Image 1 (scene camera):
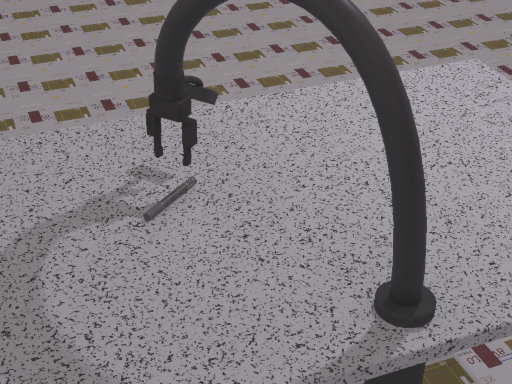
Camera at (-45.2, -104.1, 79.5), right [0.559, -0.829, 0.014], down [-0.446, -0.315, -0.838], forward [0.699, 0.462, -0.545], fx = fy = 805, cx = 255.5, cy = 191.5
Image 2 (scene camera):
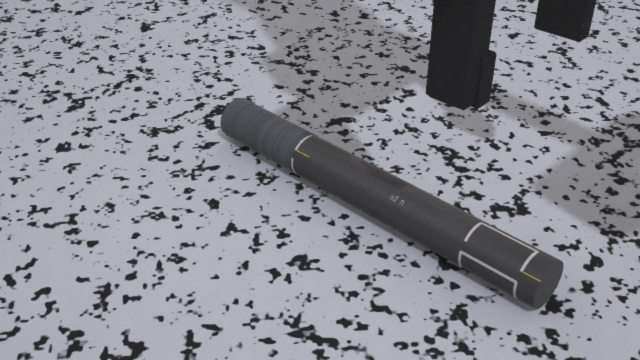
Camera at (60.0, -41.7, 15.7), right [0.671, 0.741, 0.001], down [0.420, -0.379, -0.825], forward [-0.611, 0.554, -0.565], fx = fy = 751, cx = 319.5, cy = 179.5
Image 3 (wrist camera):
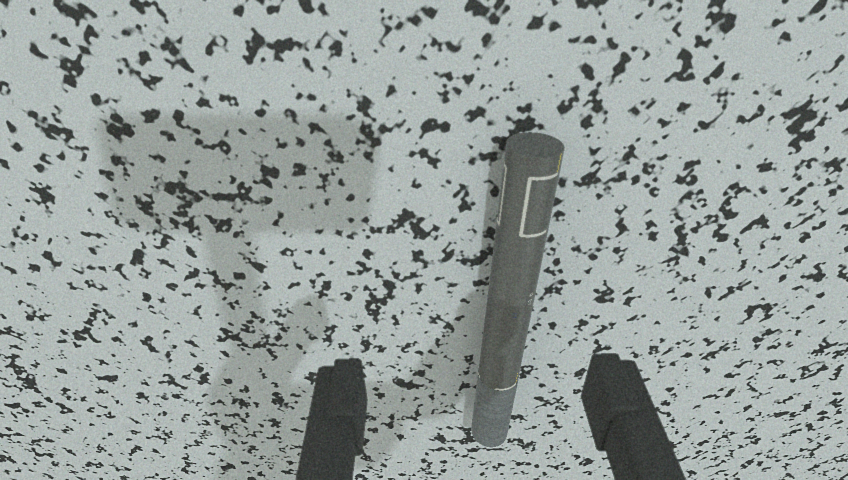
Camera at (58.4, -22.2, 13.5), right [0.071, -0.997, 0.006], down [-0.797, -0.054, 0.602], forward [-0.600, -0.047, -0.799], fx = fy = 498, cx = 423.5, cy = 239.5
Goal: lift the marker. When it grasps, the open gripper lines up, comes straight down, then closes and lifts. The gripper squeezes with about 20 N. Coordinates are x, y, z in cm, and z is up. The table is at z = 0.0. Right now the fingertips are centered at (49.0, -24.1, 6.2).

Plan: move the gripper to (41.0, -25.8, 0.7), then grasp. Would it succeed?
Yes

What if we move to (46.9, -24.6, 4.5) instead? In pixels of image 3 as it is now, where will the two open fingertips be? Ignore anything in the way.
(388, 379) and (567, 375)

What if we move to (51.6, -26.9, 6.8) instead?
(507, 329) and (771, 324)

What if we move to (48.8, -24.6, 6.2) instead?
(386, 387) and (603, 382)

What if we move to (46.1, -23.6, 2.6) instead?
(360, 344) and (518, 341)

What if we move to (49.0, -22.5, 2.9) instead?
(319, 282) and (500, 279)

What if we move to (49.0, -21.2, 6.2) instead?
(240, 374) and (463, 370)
